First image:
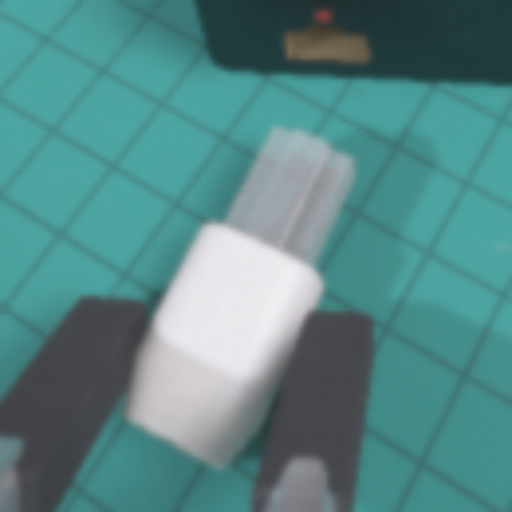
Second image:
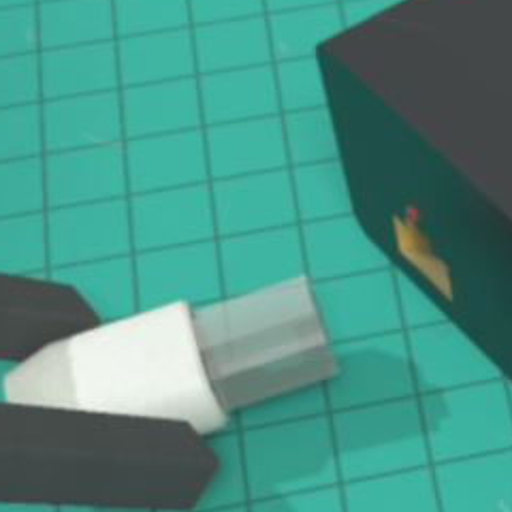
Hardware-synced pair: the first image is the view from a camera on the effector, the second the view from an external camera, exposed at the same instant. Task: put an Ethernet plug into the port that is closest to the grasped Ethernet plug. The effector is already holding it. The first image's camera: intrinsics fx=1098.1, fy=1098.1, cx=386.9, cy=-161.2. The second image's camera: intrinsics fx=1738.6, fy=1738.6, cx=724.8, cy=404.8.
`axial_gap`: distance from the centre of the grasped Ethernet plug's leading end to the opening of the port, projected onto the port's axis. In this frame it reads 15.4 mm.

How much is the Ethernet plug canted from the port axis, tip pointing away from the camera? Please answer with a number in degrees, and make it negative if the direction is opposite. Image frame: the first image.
-8
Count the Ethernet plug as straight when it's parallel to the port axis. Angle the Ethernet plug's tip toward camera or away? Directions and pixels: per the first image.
away
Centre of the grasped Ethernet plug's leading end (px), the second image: (323, 323)
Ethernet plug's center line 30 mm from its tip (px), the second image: (90, 401)
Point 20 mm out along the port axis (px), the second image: (291, 336)
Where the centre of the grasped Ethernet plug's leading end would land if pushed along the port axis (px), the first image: (327, 51)
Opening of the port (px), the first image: (326, 47)
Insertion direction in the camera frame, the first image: [0.07, -0.75, 0.66]
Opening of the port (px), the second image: (422, 258)
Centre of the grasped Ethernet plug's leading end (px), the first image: (315, 149)
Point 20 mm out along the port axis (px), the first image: (311, 178)
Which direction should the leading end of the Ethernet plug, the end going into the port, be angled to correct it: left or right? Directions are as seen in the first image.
left
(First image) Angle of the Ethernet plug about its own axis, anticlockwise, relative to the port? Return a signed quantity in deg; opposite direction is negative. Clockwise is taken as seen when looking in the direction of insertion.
0
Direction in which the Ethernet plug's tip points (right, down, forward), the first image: [0.40, -0.74, 0.53]
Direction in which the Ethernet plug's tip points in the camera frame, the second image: [0.93, -0.33, 0.15]
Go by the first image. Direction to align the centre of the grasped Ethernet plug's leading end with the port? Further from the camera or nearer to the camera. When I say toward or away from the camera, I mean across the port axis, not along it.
Nearer
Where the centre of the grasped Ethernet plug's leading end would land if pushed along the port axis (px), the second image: (423, 264)
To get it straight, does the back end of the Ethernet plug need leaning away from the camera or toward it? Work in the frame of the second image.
Toward the camera
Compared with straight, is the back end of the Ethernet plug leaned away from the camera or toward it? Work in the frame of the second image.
Away from the camera
